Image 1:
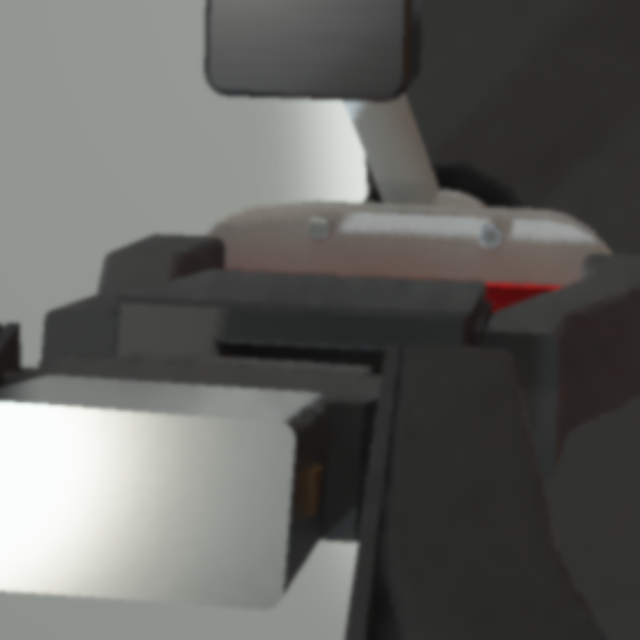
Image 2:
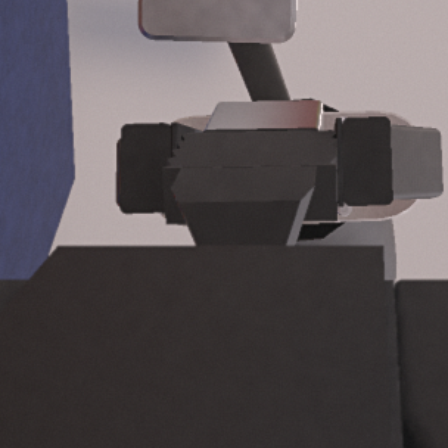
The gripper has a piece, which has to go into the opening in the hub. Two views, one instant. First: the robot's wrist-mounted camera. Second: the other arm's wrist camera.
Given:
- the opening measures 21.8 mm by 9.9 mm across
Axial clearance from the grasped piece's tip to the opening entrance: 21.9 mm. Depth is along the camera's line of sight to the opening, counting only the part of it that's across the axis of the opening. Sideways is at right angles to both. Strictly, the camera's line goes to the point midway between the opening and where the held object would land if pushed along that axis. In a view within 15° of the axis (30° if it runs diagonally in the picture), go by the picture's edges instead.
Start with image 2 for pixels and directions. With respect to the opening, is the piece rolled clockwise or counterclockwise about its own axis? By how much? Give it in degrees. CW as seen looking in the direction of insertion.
1° clockwise
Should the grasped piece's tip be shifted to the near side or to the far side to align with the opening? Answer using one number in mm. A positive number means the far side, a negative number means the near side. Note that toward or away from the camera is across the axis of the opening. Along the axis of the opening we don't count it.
+2.6
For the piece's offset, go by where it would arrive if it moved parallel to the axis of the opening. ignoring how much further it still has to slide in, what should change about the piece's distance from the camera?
make it farther
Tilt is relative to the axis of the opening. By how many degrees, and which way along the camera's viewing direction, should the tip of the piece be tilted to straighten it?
2° toward the camera
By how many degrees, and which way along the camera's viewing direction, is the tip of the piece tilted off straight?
2° away from the camera
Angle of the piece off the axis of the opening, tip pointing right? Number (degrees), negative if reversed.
+2
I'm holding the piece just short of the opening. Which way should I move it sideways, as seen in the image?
Left.
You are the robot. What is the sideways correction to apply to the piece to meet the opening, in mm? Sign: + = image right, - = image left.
-1.2 mm
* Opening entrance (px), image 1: (316, 396)
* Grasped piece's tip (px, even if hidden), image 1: (253, 411)
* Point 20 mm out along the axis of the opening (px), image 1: (280, 431)
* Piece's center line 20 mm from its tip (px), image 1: (203, 443)
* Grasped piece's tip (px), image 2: (241, 226)
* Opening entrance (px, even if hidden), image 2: (197, 314)
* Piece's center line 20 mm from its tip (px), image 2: (256, 172)
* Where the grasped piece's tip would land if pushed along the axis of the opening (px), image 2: (214, 299)
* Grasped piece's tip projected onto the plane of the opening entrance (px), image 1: (297, 375)
